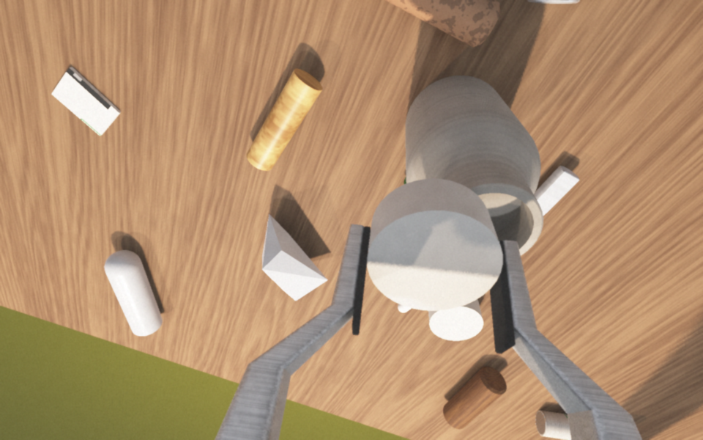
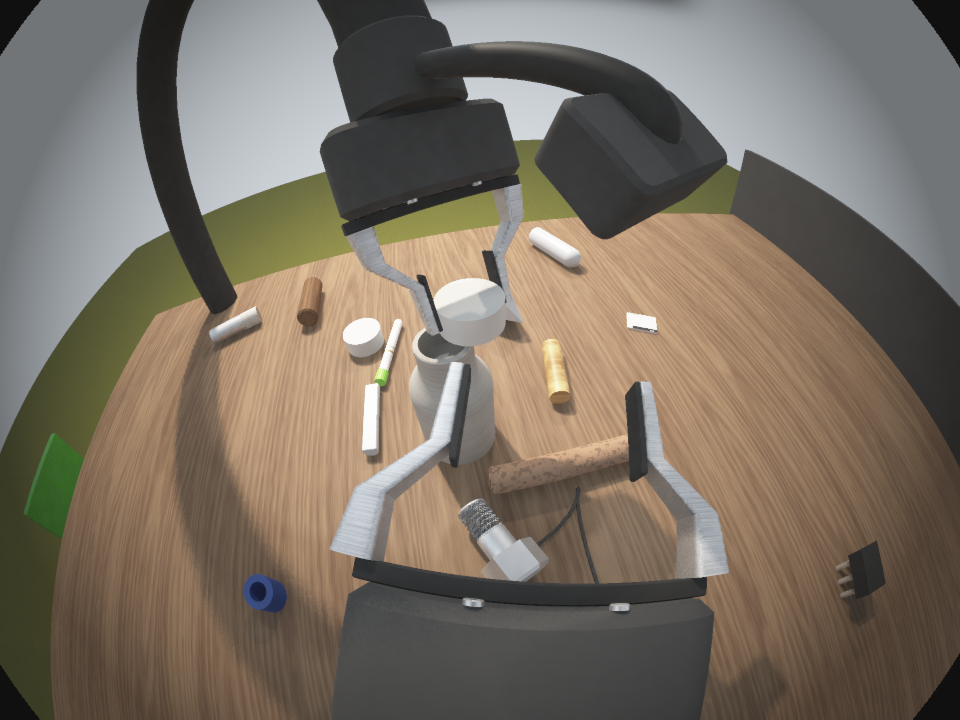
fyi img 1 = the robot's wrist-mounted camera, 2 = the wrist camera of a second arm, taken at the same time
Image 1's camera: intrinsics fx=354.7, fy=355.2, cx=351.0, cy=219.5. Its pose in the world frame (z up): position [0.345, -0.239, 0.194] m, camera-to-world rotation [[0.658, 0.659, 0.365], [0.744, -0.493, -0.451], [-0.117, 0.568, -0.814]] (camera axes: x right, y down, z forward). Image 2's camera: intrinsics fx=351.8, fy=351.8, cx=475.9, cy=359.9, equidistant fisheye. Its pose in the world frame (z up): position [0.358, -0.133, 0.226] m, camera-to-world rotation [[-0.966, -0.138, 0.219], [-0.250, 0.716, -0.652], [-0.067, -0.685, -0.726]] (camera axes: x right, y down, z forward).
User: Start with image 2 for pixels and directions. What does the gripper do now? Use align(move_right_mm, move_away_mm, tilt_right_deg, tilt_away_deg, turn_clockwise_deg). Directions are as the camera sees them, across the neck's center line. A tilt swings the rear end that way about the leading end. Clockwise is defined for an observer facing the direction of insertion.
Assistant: align(-17.3, -8.4, 0, 0, 0)
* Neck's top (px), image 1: (488, 229)
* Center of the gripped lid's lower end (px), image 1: (429, 229)
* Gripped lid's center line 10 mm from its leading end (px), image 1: (431, 249)
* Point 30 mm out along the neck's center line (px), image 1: (511, 298)
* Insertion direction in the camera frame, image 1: [0.12, -0.57, 0.81]
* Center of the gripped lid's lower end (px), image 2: (471, 323)
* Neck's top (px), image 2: (442, 340)
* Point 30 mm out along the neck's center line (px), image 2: (434, 296)
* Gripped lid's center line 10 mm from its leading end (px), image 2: (470, 309)
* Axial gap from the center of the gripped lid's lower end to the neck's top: 3 mm
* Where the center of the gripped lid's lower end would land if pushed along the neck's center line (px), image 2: (471, 326)
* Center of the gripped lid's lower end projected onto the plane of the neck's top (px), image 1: (428, 225)

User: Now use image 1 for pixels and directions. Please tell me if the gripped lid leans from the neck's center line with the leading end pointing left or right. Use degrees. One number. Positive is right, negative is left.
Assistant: 0
